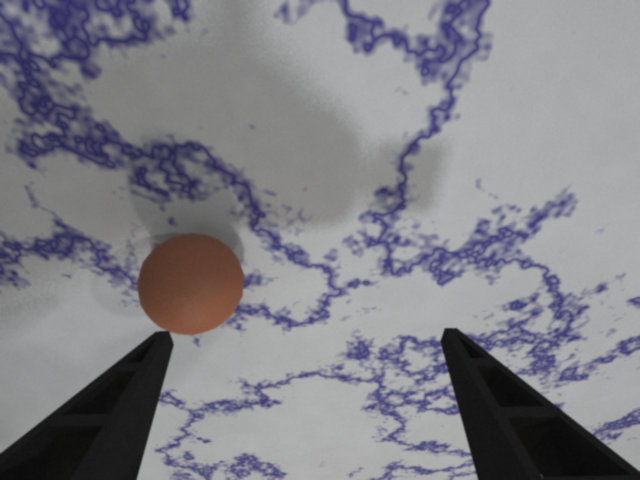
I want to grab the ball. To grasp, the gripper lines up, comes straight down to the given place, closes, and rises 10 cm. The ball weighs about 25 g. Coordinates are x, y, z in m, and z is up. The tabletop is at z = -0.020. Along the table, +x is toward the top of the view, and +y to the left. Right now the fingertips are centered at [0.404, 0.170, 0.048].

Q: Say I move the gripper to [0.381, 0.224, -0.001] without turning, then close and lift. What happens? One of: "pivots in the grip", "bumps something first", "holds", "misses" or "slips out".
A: holds

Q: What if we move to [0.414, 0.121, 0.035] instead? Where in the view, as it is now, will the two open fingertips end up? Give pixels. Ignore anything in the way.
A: [339, 280] and [590, 278]

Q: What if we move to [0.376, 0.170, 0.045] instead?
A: [194, 383] and [423, 379]
